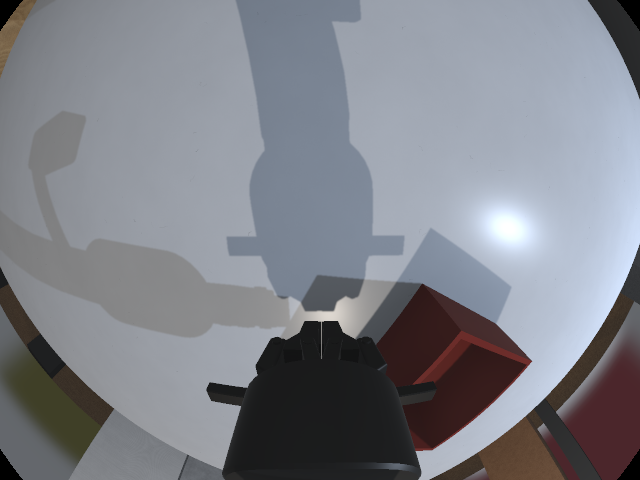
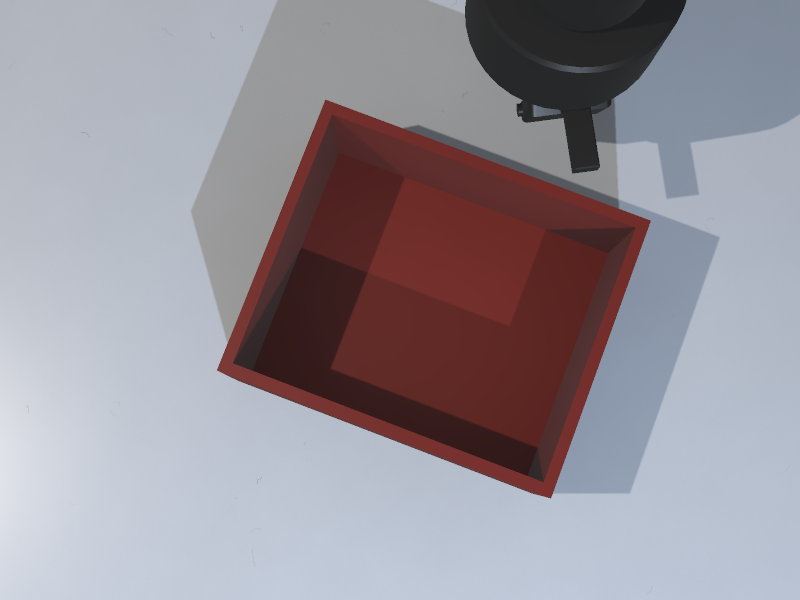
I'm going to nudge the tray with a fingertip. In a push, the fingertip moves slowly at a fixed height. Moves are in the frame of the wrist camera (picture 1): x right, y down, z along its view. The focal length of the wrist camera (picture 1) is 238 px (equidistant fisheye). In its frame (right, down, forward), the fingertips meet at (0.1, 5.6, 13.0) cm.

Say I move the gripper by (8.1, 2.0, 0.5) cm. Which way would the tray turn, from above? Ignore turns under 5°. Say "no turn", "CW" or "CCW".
CW

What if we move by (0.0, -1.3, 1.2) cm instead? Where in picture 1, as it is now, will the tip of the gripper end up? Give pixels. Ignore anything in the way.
(321, 310)

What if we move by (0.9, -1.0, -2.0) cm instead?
(338, 335)

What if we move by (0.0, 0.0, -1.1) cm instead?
(321, 345)

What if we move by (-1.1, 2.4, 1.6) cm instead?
(304, 359)

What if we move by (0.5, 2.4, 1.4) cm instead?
(329, 360)

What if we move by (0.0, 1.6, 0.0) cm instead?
(321, 360)
